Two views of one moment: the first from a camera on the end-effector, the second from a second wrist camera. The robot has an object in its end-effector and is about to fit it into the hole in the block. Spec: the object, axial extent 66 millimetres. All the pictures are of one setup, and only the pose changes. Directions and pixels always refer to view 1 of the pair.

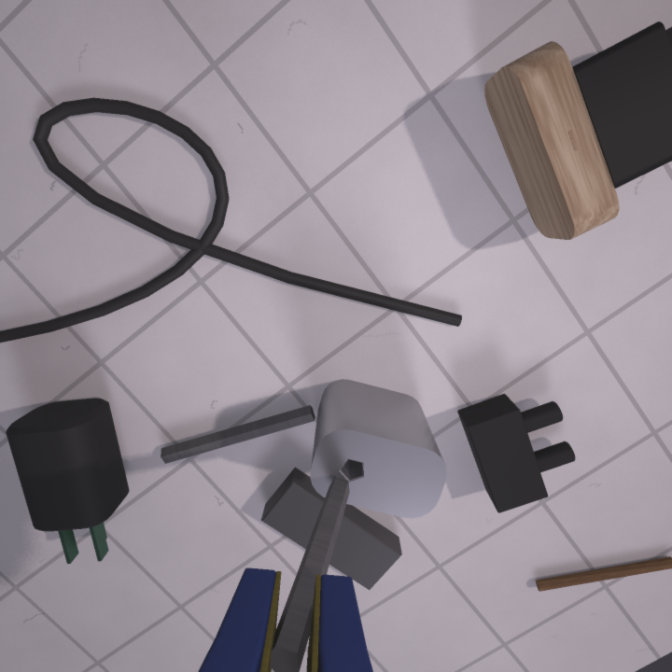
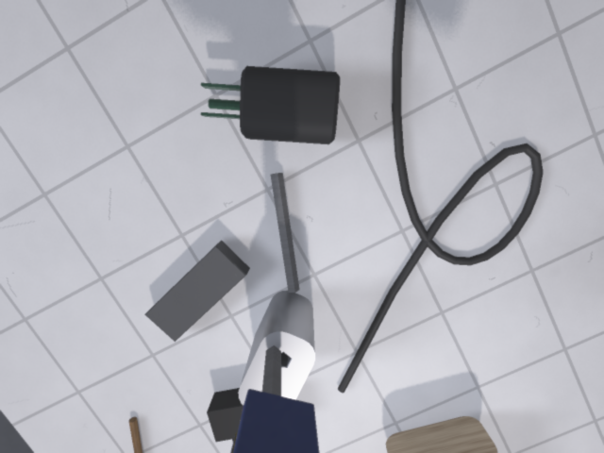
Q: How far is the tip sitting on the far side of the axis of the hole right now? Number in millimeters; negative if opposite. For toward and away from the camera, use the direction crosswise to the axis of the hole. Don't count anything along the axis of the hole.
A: 4.6

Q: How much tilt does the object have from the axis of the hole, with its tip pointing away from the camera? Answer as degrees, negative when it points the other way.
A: 3

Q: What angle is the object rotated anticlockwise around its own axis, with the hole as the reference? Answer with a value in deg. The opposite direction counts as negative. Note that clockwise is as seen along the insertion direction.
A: 2

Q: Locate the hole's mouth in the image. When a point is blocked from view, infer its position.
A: [352, 470]

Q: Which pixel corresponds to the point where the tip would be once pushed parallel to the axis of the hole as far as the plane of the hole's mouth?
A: [340, 483]

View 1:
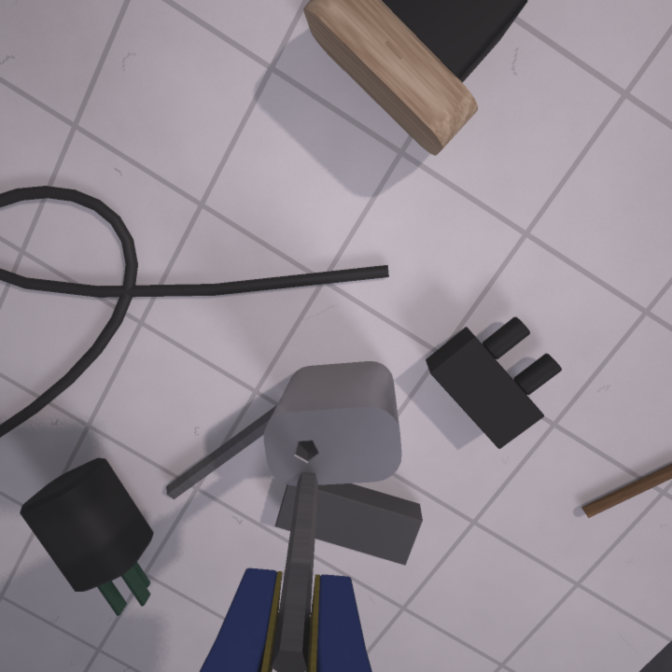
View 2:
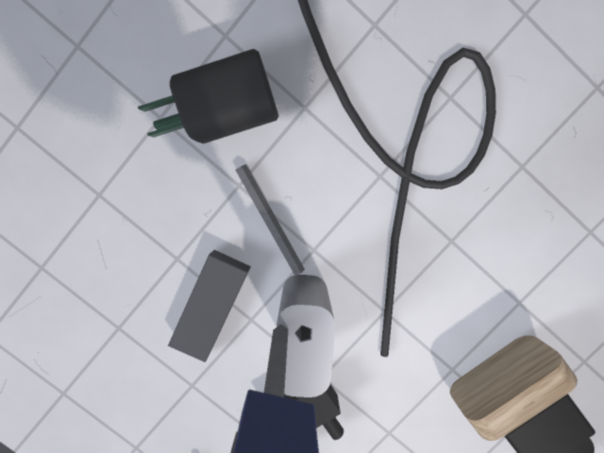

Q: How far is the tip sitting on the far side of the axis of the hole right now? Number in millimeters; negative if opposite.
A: 9.7

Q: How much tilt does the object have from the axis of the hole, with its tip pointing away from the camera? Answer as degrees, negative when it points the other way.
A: 2

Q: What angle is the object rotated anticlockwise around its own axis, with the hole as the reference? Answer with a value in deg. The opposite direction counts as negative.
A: -12

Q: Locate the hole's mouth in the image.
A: [306, 450]

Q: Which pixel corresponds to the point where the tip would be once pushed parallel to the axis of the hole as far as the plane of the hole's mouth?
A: [308, 479]

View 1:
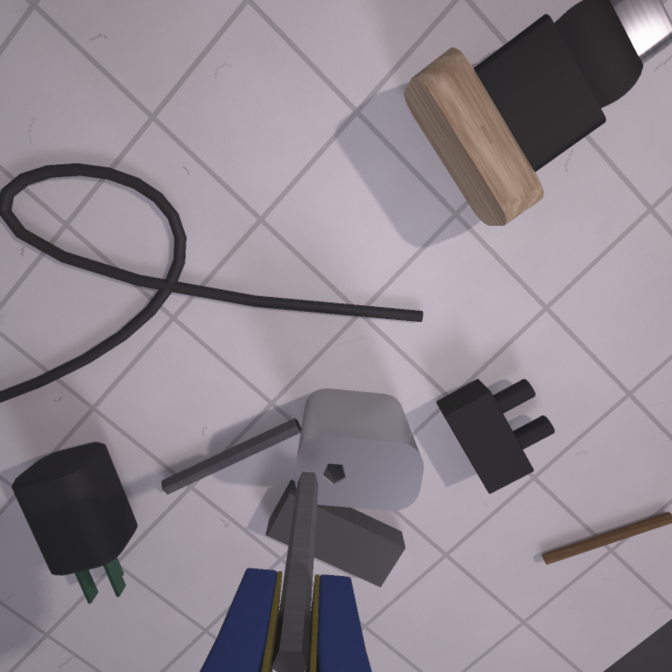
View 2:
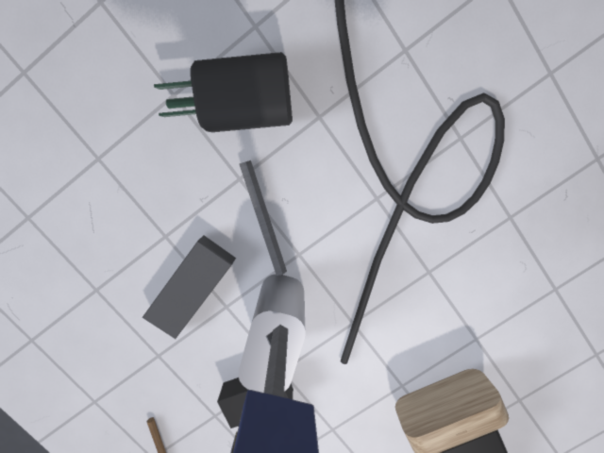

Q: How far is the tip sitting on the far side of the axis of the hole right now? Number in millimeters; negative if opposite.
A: -1.6

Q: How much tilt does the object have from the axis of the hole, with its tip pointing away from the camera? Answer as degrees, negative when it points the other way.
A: 0

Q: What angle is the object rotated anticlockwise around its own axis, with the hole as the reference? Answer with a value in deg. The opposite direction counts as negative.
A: 1

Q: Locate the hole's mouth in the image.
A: [334, 473]

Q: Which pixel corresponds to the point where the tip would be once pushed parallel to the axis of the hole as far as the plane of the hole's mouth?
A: [309, 468]

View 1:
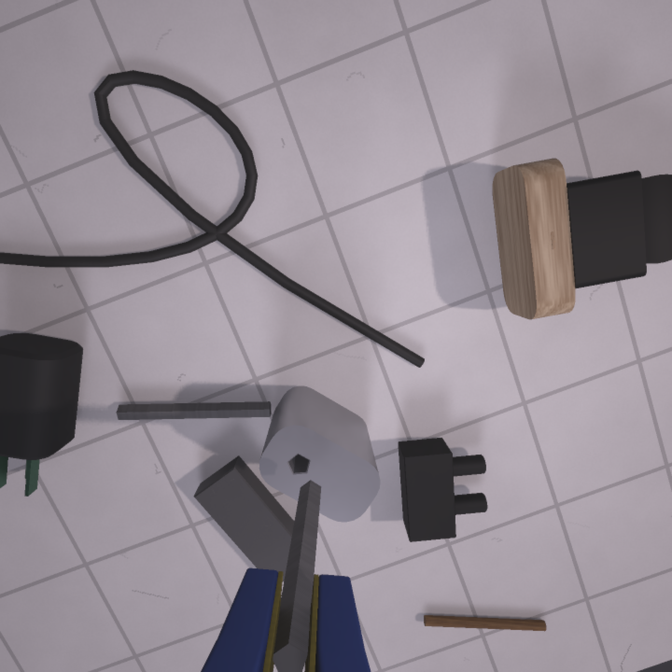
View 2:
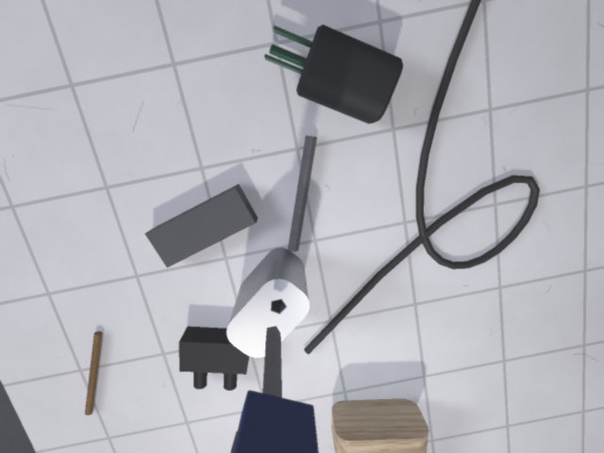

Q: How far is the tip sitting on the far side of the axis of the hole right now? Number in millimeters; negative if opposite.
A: 0.9

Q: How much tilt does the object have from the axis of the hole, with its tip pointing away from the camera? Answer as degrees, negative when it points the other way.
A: 1

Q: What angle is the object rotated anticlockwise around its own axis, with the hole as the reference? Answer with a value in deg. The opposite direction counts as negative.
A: -2

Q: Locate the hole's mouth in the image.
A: [299, 464]

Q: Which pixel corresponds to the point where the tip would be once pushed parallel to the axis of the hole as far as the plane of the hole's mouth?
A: [312, 467]
